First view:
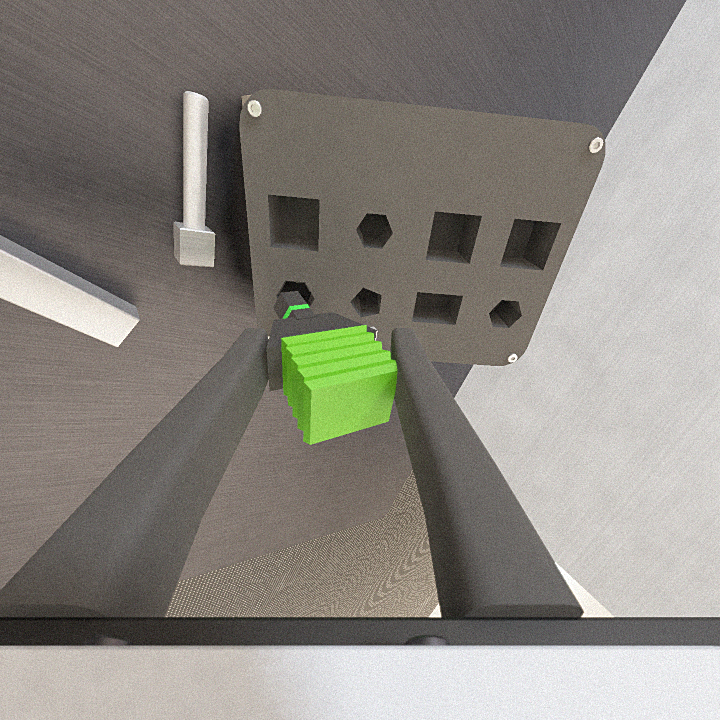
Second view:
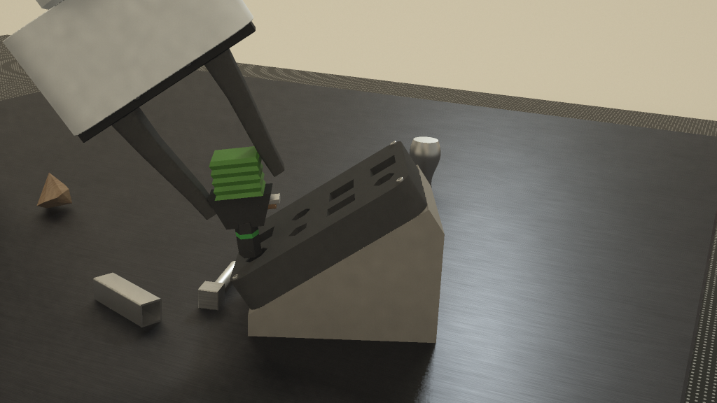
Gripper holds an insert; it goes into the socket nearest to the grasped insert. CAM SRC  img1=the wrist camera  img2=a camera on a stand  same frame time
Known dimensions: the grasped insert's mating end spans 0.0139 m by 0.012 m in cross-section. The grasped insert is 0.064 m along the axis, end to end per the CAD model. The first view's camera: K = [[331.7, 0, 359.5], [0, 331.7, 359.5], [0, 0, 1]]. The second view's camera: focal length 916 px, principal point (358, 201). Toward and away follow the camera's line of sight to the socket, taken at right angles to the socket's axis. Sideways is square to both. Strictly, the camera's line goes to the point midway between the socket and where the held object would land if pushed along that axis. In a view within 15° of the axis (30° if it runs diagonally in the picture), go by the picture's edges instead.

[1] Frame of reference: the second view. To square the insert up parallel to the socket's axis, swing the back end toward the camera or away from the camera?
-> away
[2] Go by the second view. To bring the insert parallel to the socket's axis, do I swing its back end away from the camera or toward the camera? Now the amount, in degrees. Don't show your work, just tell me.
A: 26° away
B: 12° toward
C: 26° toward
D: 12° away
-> D
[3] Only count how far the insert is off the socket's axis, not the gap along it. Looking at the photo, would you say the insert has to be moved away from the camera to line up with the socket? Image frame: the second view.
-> Yes
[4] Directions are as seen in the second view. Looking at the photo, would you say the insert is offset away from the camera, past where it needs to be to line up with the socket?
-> No
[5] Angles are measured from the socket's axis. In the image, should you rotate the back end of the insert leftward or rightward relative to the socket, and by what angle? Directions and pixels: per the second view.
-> Leftward, 24°
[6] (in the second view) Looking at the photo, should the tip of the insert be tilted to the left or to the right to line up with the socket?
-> To the right.
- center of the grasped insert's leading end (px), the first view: (289, 304)
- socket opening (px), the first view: (295, 297)
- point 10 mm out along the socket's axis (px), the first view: (291, 307)
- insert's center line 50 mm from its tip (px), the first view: (335, 376)
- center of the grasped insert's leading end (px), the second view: (250, 253)
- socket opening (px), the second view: (256, 254)
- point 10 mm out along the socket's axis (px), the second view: (247, 241)
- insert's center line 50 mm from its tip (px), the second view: (238, 176)
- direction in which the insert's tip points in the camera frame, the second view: [0.10, 0.92, 0.37]
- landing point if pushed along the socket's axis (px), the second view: (253, 257)
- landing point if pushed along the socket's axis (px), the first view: (290, 301)
